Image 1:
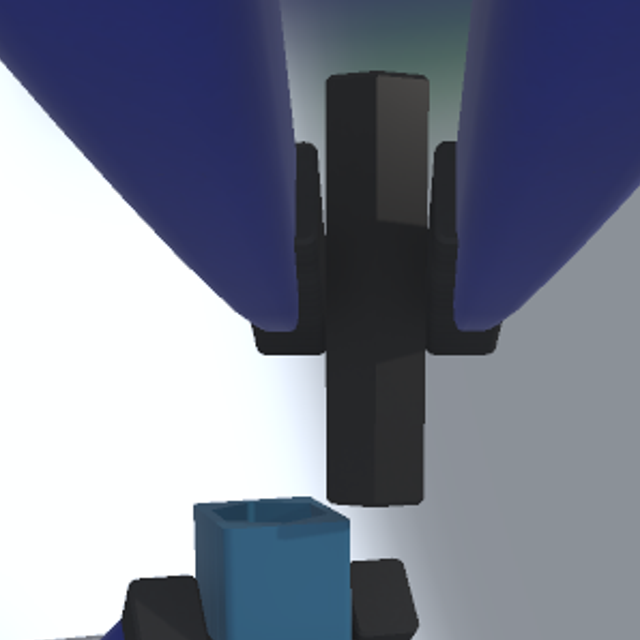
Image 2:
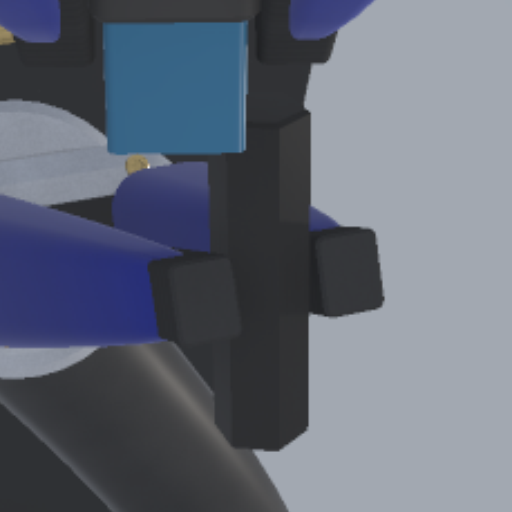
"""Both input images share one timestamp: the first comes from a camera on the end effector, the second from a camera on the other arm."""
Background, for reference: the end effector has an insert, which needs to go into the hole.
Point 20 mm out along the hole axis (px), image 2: (177, 261)
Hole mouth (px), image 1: (269, 511)
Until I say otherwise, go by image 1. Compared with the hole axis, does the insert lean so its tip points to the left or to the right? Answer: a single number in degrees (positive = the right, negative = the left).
-0.6
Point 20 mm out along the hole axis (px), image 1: (266, 359)
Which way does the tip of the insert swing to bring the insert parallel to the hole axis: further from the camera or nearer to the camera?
Further
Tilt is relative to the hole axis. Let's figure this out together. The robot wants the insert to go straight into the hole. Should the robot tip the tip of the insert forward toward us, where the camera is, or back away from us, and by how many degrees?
Back away from us, 2.9 degrees.
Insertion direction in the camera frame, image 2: [-0.01, -0.85, -0.53]
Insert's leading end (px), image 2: (258, 107)
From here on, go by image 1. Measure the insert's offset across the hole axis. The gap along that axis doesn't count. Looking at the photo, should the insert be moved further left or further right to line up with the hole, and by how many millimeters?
Further left, 14 mm
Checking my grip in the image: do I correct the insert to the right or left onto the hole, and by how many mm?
Left, 14 mm
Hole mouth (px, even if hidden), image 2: (176, 122)
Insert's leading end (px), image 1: (374, 501)
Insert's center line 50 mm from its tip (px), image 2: (261, 424)
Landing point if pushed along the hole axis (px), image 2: (258, 89)
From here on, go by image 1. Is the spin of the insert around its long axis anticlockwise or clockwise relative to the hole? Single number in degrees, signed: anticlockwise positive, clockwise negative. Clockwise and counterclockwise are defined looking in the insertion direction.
-19.6
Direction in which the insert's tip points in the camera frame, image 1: [0.00, 0.98, 0.22]
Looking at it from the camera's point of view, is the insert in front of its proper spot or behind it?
front
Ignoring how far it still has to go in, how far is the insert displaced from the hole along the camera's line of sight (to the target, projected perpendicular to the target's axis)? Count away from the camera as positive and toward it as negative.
-7 mm
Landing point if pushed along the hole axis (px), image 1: (374, 520)
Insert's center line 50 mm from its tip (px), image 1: (377, 89)
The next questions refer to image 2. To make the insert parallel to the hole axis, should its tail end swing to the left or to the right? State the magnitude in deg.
Left, 1.5°
